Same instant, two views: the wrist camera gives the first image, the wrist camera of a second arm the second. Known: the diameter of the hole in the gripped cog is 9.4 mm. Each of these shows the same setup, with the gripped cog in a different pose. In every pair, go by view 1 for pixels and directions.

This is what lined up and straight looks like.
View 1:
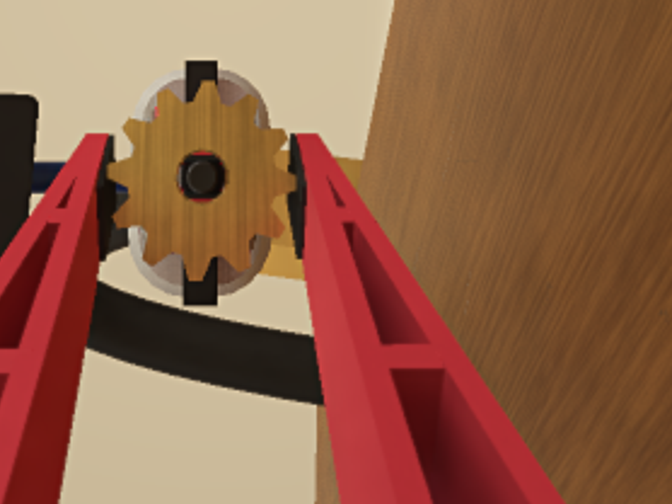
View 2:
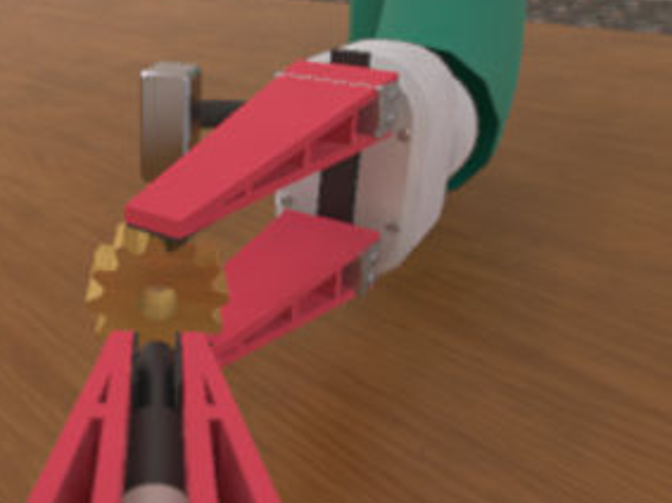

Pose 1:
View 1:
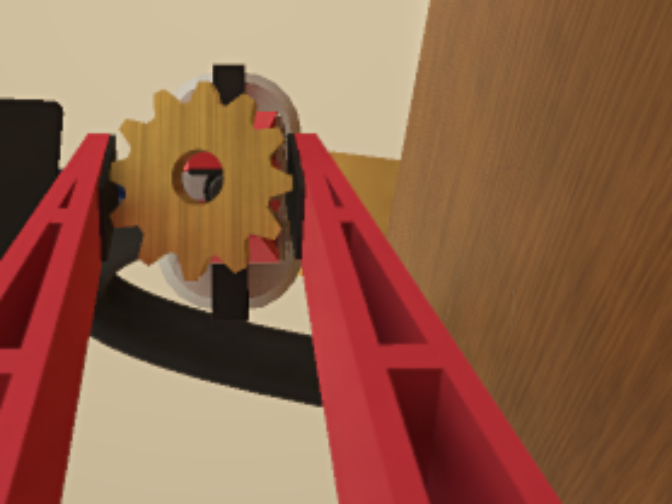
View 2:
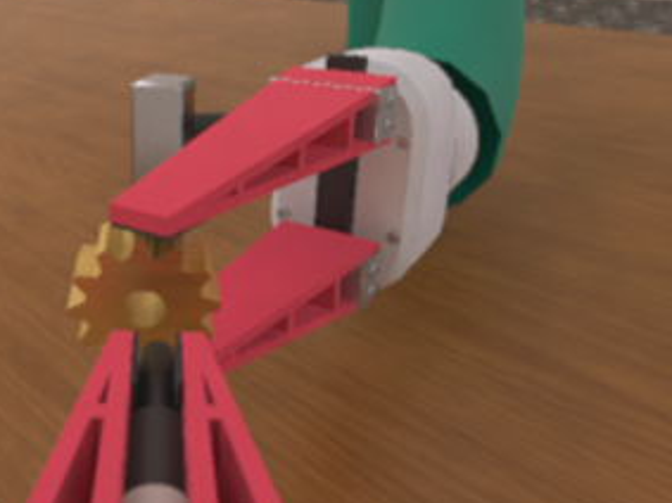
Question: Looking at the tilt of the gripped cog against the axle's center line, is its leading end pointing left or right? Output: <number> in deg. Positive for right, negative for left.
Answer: 4
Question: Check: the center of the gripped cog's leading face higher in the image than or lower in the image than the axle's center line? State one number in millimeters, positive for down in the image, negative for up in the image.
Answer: -3.0
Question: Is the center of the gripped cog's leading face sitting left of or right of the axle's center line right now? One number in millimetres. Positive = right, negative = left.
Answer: -3.6
